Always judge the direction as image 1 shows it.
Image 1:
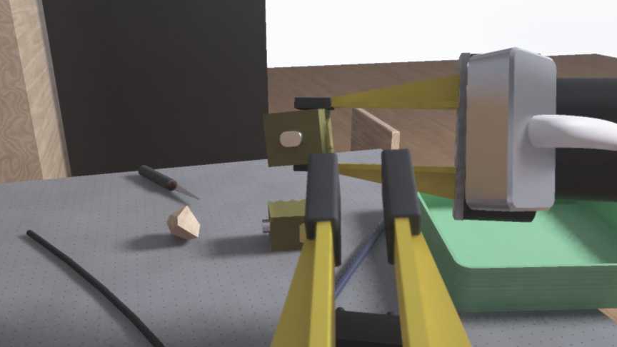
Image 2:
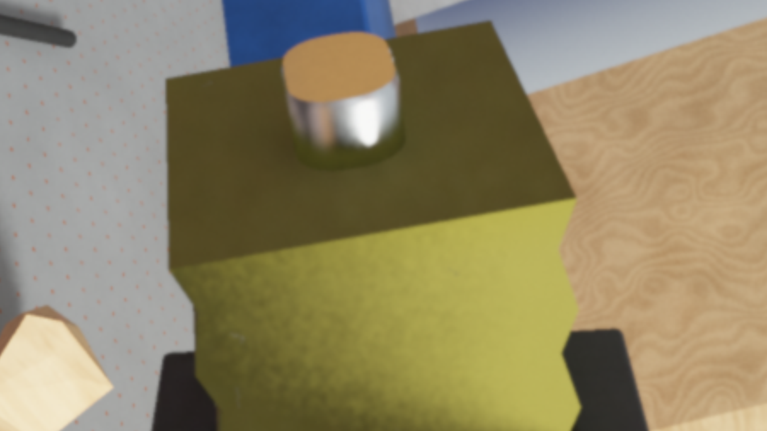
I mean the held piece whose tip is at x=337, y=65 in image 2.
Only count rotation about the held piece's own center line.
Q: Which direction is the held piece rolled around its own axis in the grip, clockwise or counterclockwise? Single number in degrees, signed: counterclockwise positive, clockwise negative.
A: 6.1
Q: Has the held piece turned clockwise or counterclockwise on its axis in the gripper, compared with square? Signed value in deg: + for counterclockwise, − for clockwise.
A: 6.1
